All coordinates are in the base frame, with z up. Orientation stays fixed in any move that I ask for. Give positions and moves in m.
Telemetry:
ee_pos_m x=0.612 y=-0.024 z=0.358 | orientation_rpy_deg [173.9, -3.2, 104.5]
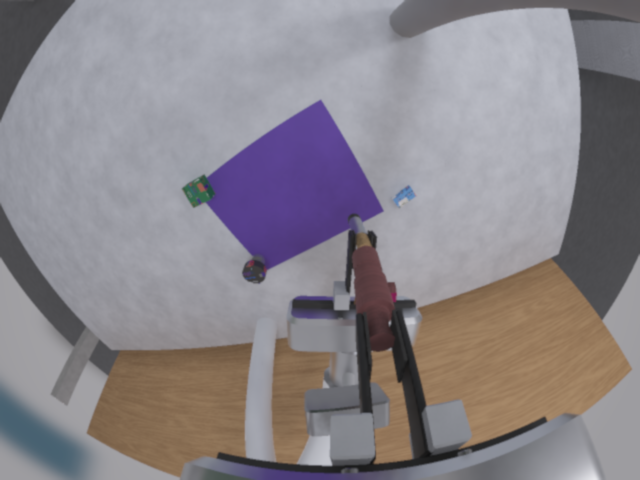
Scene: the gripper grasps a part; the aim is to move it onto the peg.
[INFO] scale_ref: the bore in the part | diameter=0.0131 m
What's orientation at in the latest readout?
[173.9, -3.2, 104.5]
